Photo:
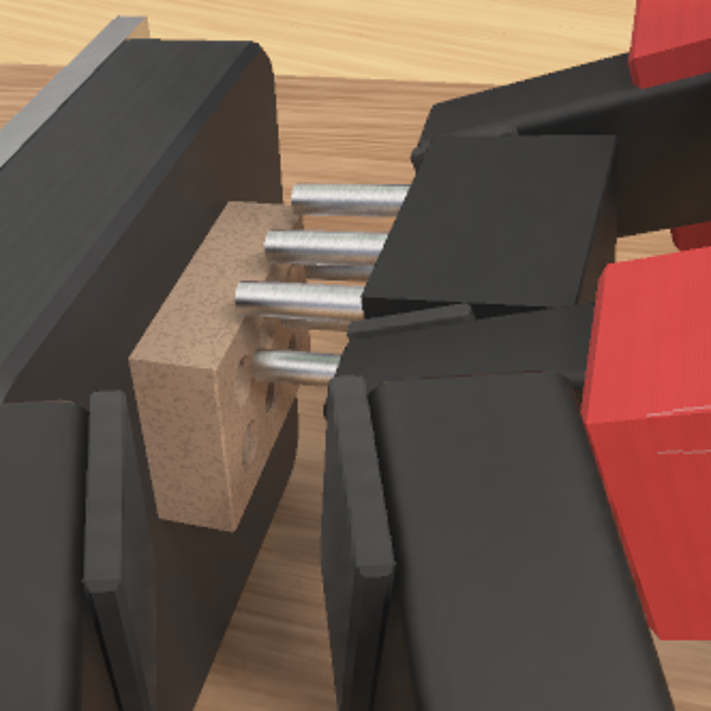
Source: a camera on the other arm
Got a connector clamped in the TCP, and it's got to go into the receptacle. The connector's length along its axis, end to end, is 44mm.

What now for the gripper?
Swing the connector's rear end 3 deg toward the bottom of the picture and 6 deg further from the camera, pivoting on its tip. Twist it 4 deg clockwise, as seen from its rear end. Move the connector 12.6 mm toward the bottom of the picture and 6.7 mm further from the camera. Then slide it straight in.

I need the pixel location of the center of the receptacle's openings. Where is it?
(270, 364)

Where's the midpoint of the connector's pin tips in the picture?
(278, 280)

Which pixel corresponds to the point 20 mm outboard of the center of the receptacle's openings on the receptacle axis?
(400, 381)

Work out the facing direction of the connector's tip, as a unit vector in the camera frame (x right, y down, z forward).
[-0.89, -0.09, 0.44]

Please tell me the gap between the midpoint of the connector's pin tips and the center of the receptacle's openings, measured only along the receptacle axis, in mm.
1.5 mm

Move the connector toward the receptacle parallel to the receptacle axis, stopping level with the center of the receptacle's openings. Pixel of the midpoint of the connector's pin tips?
(268, 279)

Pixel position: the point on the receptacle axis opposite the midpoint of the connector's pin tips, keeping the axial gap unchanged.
(280, 365)
